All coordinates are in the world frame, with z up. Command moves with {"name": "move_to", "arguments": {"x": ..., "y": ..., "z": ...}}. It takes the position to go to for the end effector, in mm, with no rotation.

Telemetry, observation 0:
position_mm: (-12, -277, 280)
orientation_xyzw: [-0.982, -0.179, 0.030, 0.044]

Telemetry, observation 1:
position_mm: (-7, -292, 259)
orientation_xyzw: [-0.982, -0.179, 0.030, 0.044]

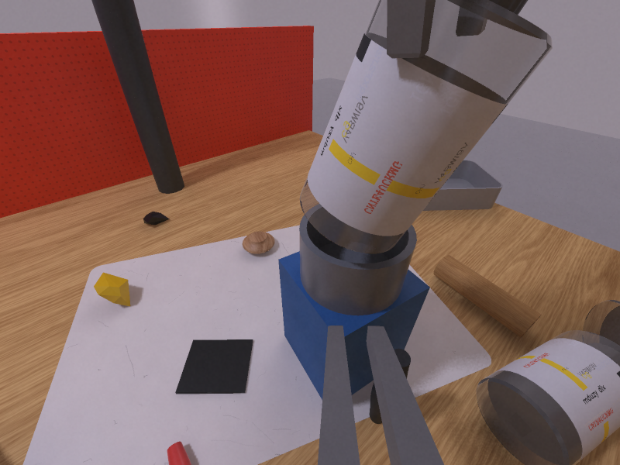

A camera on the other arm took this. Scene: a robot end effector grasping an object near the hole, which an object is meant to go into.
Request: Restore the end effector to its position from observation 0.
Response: {"name": "move_to", "arguments": {"x": -12, "y": -277, "z": 280}}
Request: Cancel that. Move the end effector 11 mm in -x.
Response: {"name": "move_to", "arguments": {"x": -18, "y": -292, "z": 259}}
